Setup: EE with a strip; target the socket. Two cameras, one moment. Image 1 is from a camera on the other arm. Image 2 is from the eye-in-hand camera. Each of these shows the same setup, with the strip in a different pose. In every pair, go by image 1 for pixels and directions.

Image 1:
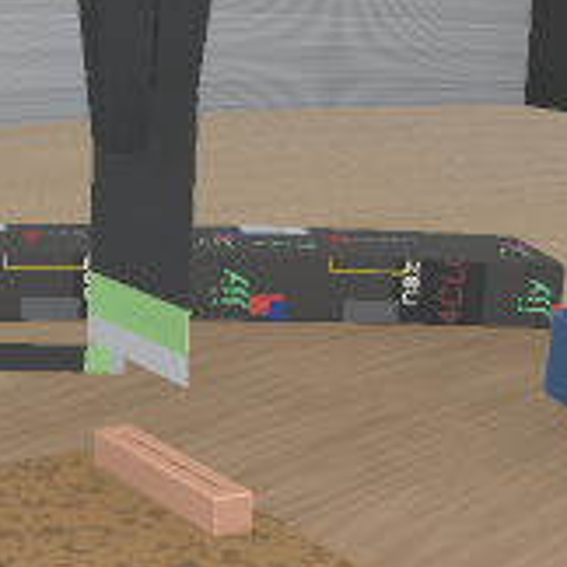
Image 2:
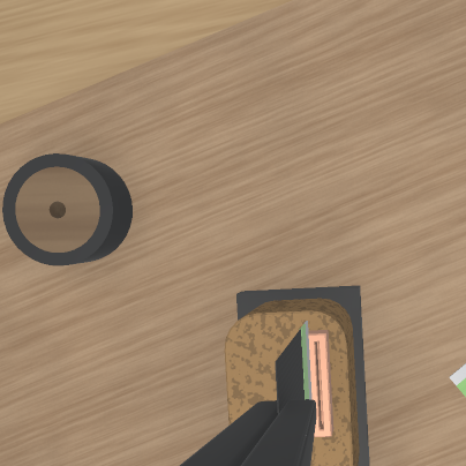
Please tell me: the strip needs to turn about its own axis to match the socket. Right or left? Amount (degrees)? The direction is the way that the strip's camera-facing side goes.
0°

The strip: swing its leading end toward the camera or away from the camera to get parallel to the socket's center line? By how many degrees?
0°
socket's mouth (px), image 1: (170, 458)

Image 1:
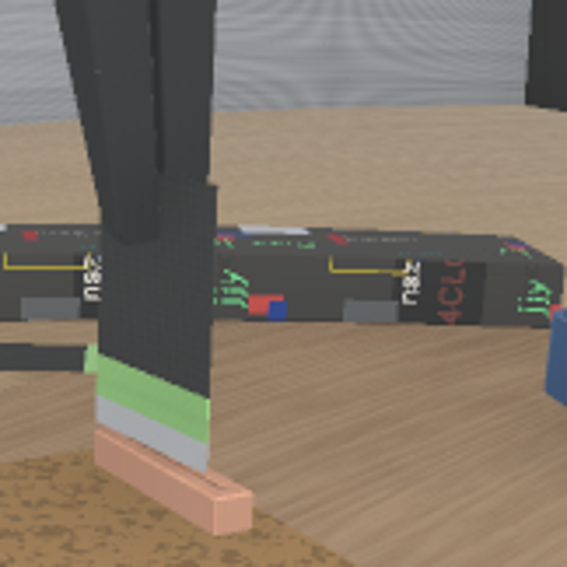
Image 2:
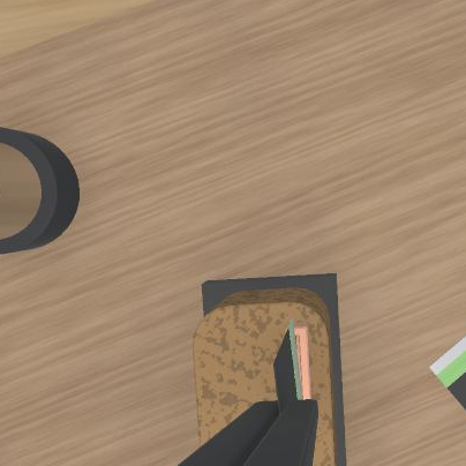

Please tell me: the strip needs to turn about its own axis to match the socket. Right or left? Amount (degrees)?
3° left

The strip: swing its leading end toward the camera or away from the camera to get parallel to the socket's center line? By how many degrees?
0°
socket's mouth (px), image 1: (170, 458)

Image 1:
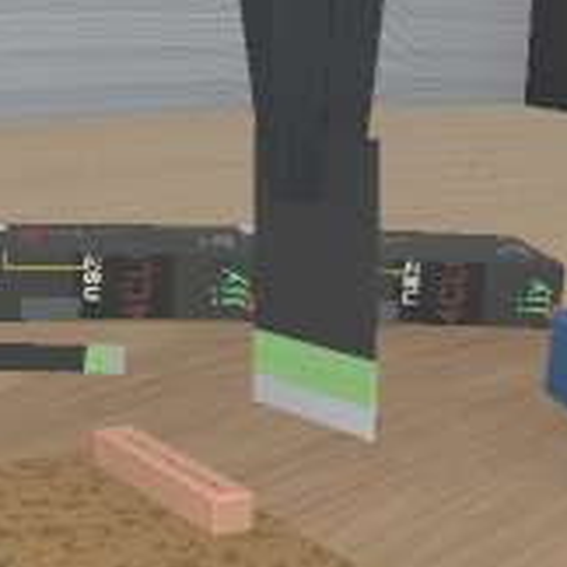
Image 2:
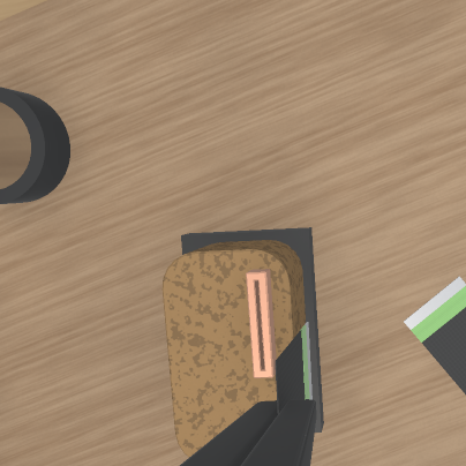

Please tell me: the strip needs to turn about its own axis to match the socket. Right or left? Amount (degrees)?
0°

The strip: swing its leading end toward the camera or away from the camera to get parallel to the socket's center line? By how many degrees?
3° away
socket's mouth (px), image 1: (170, 458)

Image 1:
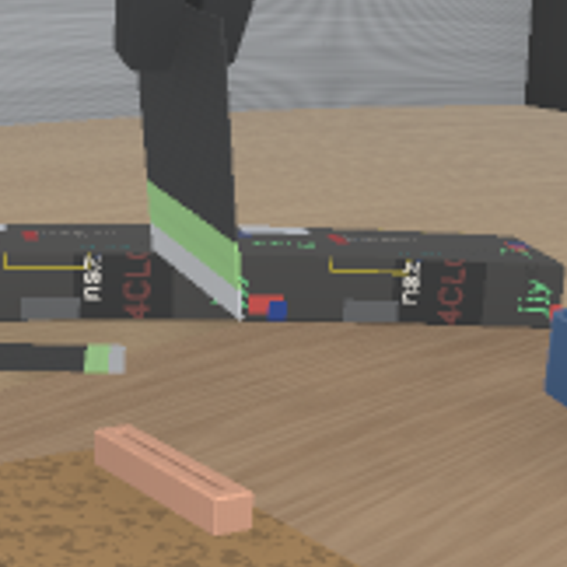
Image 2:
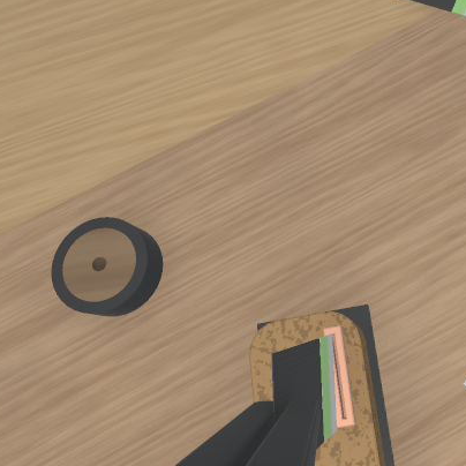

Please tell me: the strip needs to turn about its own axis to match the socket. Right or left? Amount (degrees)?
8° right

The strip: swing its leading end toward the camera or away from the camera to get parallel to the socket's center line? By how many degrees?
13° toward
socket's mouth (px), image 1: (170, 458)
